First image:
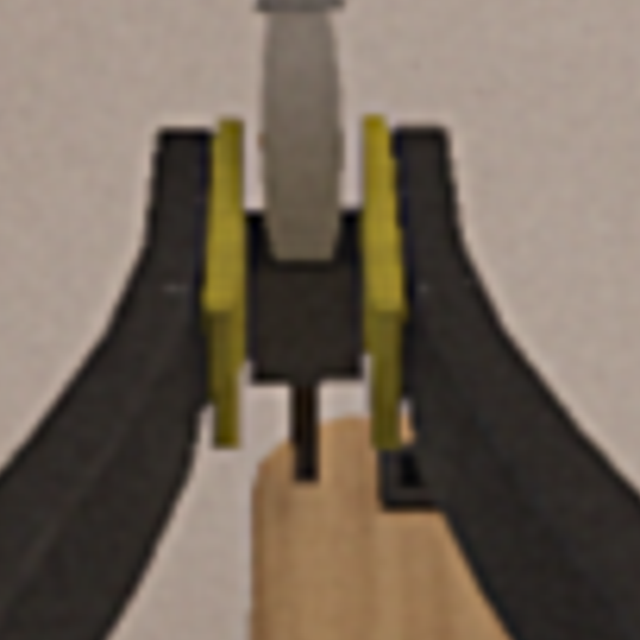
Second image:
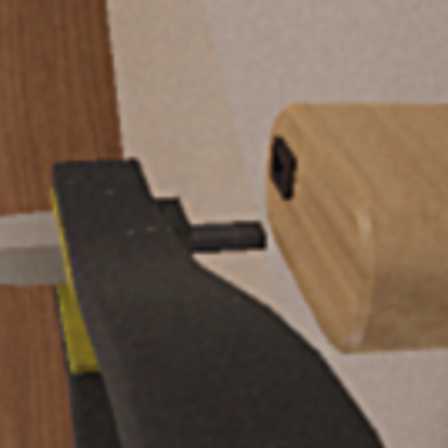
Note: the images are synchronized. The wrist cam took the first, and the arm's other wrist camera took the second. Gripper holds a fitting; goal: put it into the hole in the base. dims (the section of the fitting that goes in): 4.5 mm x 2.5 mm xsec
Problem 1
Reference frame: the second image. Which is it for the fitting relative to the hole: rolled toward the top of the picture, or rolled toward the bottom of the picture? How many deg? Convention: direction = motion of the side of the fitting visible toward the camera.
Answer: Can't tell exactly from this view: probably between 7° up and 30° down. I'd look again from closer, or from another side.

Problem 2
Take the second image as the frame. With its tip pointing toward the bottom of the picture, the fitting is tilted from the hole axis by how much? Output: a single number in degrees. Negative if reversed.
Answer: -2

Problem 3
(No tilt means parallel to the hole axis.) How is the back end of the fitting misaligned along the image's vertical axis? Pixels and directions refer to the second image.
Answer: Tilted down

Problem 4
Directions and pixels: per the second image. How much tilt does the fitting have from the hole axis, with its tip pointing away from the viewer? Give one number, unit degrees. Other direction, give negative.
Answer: -1

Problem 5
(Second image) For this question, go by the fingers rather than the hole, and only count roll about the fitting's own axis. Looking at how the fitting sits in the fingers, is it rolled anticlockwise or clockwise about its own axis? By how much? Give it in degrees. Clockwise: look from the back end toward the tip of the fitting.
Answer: Unclear from this view: probably between 29° clockwise and 8° anticlockwise. A closer look or another angle would help.

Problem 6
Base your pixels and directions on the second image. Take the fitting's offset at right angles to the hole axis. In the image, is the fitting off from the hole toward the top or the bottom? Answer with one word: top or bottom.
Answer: bottom

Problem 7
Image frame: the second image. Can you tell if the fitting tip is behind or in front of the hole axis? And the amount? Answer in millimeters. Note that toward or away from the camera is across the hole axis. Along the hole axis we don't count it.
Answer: Behind, 2.3 mm

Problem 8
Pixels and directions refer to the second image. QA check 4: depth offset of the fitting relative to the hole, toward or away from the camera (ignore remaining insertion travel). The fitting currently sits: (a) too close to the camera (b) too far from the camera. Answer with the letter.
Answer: b
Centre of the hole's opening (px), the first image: [416, 470]
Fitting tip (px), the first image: [305, 468]
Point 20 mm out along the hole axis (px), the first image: [430, 265]
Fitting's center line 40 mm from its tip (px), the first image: [300, 23]
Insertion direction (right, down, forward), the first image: [-0.02, 0.87, 0.48]
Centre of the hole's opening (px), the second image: [278, 168]
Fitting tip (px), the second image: [263, 234]
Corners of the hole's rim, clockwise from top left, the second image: [274, 150], [284, 165], [282, 186], [272, 170]
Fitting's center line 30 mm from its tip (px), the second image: [54, 247]
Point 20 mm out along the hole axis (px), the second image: [138, 170]
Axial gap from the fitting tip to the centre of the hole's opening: 1.7 mm
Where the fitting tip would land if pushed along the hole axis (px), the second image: [275, 234]
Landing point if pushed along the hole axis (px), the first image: [305, 485]

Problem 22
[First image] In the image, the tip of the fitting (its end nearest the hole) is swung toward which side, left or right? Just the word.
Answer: right

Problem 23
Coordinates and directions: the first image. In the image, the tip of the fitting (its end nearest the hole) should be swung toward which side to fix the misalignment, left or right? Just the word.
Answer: left
